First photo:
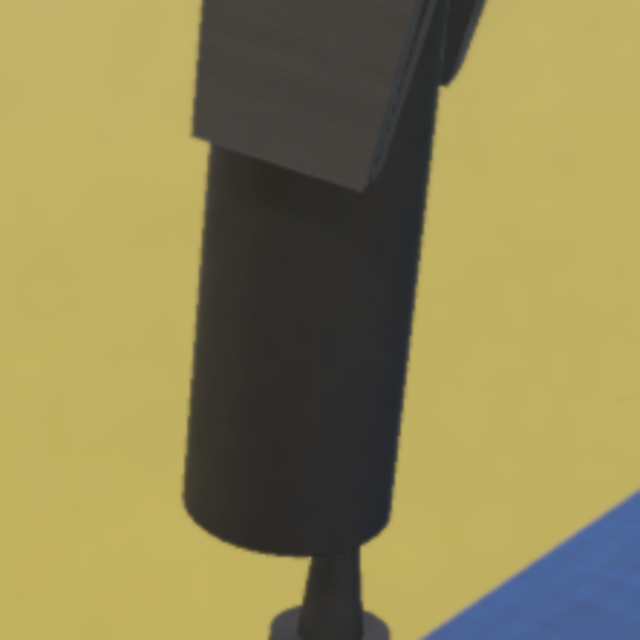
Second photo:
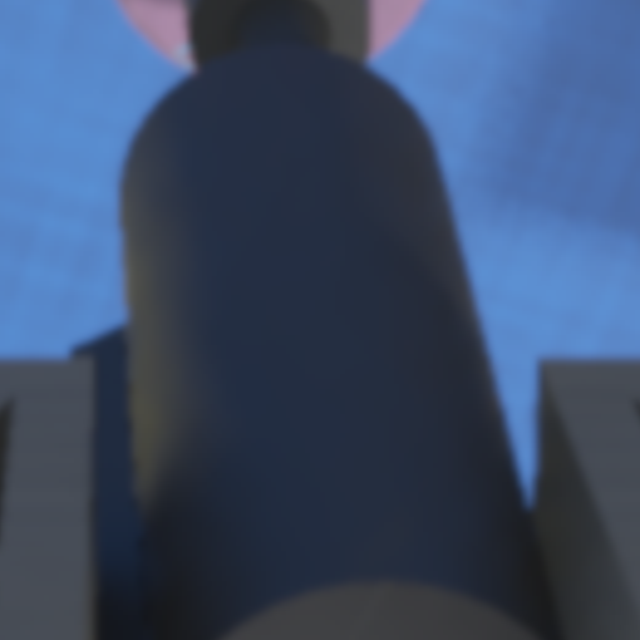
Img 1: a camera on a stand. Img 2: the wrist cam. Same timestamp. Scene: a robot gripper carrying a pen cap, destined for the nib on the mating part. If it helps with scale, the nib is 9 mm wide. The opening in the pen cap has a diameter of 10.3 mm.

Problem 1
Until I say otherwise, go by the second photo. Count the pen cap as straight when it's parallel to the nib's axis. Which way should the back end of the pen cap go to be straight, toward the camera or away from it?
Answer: Away from the camera, by 2°.
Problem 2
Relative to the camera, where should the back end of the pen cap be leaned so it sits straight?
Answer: Away from the camera
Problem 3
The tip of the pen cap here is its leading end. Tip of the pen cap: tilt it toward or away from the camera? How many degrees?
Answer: Toward, 2°
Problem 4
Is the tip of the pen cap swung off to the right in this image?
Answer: No.
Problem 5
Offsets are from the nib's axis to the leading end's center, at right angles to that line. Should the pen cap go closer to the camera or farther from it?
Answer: Closer
